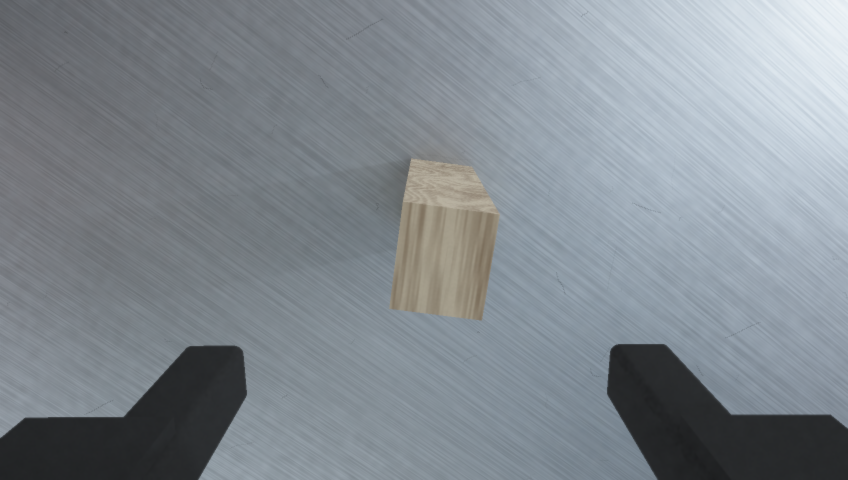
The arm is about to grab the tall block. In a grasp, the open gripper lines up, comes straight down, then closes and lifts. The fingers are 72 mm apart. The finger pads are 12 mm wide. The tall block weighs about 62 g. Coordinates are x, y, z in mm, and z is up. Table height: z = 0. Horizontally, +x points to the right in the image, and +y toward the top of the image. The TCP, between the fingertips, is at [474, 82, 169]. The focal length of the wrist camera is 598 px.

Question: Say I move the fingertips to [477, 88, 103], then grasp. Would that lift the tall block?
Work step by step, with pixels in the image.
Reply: Open fingertips: [320, 251] and [556, 250]
Their height above the table: 103 mm
Way in: clear.
The fingers overlap it by 5 mm from their tips.
Width at the pads: 29 mm
Once gripped, the pads press on it about 5° from head-on.
Weight: about 62 g
Center of mass: [439, 222], 2 mm horizontally from the middle of where it's gripped
The pads can hold that.
Answer: Yes

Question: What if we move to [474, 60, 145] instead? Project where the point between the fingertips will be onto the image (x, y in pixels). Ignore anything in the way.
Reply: [426, 404]

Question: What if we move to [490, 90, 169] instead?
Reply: [509, 334]

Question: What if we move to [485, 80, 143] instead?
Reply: [473, 328]
